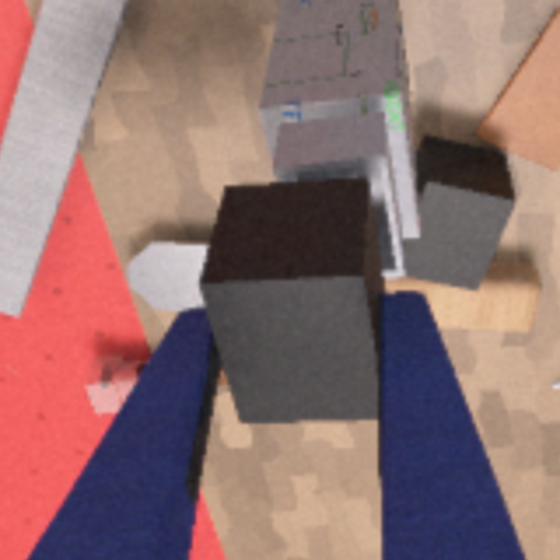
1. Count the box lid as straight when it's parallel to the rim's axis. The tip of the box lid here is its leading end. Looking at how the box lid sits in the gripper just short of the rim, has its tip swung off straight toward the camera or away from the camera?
Its tip has swung 3.5° toward the camera.
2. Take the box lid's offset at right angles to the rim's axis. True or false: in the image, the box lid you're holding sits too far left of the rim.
True
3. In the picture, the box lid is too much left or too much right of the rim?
Too much left
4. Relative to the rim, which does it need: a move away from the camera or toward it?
away
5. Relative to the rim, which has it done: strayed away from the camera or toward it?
toward
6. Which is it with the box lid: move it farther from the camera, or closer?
Move it farther from the camera, 1.9 mm.
